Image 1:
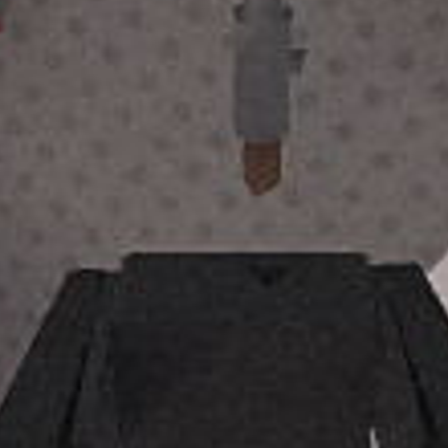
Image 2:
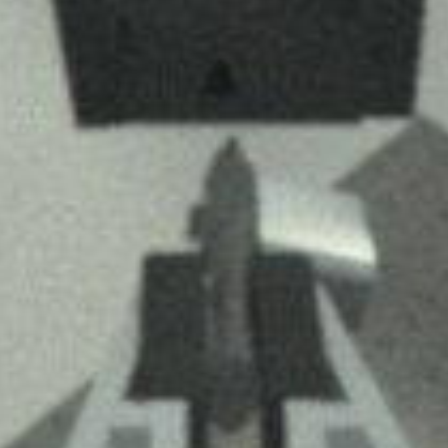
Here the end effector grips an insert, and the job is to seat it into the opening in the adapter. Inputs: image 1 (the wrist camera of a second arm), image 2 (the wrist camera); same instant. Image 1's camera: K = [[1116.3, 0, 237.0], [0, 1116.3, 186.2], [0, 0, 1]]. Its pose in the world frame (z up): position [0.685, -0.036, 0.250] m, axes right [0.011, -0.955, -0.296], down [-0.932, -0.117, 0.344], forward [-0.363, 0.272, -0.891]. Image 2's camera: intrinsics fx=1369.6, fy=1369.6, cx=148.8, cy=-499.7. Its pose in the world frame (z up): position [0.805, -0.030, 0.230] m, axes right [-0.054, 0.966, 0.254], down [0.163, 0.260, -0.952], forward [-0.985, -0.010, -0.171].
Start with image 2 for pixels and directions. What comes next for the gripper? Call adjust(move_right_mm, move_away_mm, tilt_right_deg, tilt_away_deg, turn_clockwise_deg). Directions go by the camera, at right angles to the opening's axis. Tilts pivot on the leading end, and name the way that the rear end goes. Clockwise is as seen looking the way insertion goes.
adjust(-0.8, -4.2, 2, 1, -10)
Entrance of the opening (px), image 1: [268, 273]
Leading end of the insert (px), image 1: [259, 187]
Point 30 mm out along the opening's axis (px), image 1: [265, 72]
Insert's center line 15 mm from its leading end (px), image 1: [261, 87]
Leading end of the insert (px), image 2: [230, 151]
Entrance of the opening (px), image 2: [220, 84]
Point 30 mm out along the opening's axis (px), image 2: [227, 195]
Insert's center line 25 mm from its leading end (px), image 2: [231, 252]
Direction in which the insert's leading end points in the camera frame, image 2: [0.06, -0.02, 1.00]
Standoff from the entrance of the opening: 11 mm
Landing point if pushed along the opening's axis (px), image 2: [227, 111]
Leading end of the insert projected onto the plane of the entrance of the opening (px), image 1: [260, 257]
